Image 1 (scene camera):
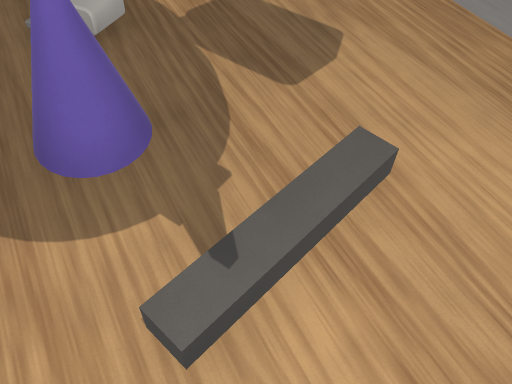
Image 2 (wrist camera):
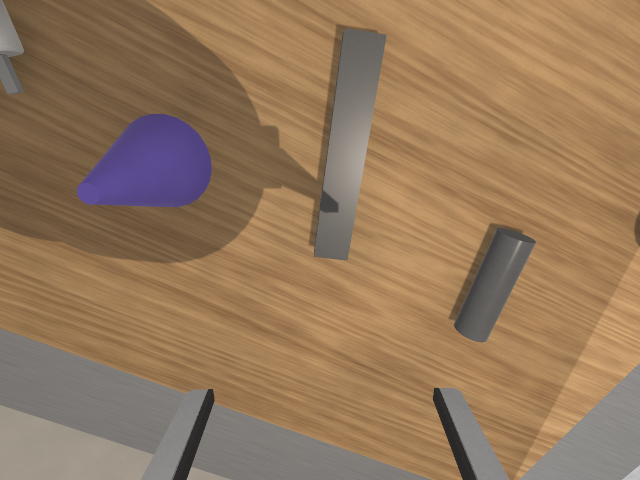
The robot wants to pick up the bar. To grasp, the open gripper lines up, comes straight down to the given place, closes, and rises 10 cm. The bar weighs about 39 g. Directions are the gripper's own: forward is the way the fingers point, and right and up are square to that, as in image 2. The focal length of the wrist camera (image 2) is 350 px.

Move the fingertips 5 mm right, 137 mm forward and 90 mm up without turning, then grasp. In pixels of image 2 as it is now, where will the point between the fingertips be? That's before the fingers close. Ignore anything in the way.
[330, 72]

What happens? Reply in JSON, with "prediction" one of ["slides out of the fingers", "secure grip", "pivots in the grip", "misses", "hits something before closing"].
{"prediction": "secure grip"}
